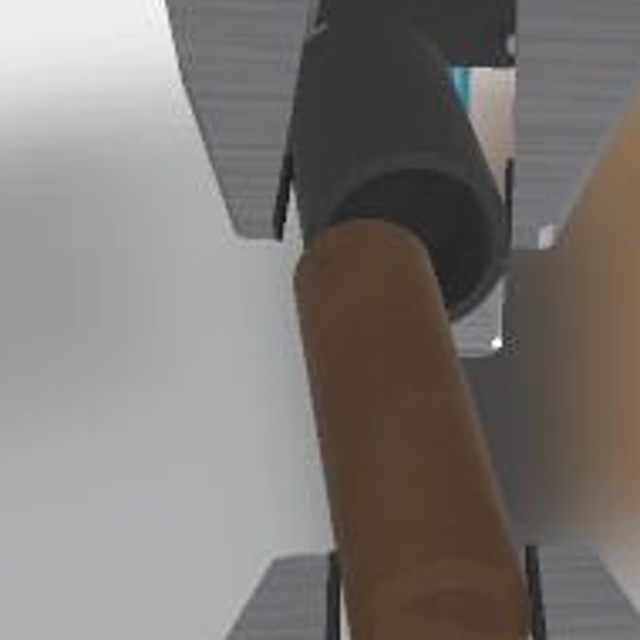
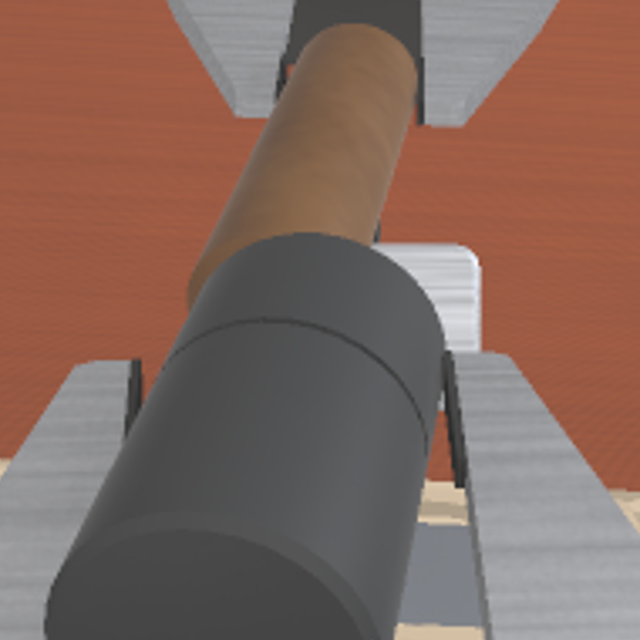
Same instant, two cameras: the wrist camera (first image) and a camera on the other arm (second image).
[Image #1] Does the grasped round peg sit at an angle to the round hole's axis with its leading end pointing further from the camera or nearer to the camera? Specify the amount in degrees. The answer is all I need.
2.7 deg nearer

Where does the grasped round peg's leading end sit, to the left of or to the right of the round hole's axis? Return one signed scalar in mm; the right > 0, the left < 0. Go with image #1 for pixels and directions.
-7
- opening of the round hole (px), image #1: (409, 246)
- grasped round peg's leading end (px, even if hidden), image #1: (361, 272)
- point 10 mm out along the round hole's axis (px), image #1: (420, 285)
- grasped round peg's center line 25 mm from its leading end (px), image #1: (388, 389)
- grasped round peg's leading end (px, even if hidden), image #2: (262, 317)
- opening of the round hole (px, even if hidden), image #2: (316, 350)
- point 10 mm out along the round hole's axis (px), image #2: (332, 304)
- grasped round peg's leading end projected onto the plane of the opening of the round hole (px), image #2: (251, 342)
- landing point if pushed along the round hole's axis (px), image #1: (356, 252)

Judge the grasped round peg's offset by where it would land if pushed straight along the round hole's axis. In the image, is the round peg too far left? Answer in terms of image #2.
Yes

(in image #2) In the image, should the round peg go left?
No
